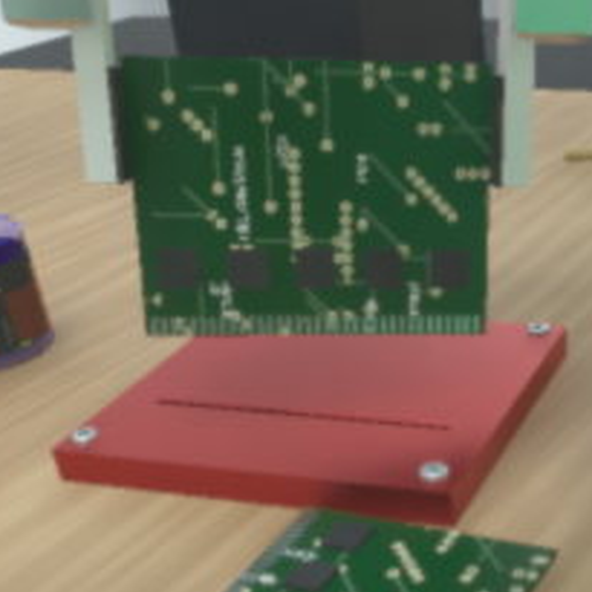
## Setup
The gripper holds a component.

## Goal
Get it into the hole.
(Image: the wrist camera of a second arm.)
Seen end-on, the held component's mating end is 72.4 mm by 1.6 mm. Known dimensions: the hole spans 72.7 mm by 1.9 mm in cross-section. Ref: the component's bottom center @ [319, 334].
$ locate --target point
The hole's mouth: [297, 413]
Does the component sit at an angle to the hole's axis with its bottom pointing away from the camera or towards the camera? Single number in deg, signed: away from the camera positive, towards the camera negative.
-11.1

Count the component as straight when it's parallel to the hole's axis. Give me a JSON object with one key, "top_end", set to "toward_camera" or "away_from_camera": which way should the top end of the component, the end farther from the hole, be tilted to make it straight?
{"top_end": "toward_camera"}

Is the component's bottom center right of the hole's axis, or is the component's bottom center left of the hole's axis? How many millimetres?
Right, 7.7 mm

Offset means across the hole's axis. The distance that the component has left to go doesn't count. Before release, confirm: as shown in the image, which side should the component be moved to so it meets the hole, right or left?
Left

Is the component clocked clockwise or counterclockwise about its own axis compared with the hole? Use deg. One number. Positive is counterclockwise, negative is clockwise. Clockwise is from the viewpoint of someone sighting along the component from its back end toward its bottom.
26.5

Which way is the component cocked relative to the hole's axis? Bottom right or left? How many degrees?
Left, 7.8°

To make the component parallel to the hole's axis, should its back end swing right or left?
Left

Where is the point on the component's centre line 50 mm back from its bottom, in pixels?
[310, 81]

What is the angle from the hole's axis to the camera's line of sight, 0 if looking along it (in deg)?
64.6°

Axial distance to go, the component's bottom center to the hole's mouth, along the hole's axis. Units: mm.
17.1 mm

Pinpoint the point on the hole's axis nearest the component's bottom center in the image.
[283, 341]

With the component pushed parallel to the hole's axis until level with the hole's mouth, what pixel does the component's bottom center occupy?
[331, 406]

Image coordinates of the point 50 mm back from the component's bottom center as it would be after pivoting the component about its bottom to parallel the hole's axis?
[277, 87]
